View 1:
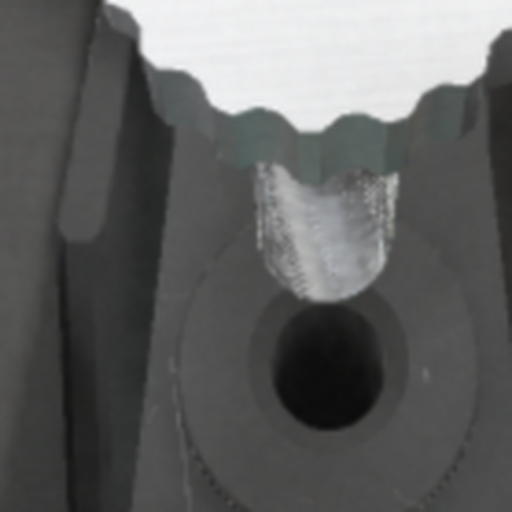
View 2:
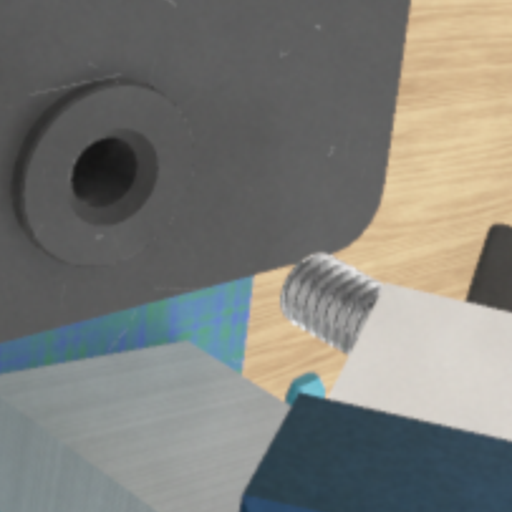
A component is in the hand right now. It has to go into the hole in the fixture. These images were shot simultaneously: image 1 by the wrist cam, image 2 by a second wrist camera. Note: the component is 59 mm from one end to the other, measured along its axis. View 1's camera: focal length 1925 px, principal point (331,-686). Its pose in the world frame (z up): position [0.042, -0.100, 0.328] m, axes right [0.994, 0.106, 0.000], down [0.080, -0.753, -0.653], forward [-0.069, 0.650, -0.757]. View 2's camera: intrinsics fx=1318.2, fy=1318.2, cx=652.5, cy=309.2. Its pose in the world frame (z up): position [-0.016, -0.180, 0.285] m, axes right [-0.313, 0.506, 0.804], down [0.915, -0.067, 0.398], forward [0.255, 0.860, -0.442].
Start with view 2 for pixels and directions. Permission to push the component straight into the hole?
Yes. It's lined up and straight, so slide it straight in.
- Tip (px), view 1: (325,231)
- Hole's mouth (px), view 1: (328,360)
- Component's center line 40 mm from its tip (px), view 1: (324,27)
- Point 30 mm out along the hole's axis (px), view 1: (328,266)
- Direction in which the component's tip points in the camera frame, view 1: [0.00, 0.66, 0.76]
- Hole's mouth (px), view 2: (113,177)
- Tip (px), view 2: (308,287)
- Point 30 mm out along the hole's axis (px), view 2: (259,260)
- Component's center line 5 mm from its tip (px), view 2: (336,302)
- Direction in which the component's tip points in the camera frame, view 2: [-0.81, -0.40, 0.44]
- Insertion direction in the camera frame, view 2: [-0.80, -0.40, 0.44]
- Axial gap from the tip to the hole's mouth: 39 mm
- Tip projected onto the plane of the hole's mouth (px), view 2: (114,176)
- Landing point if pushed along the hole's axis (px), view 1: (326,360)
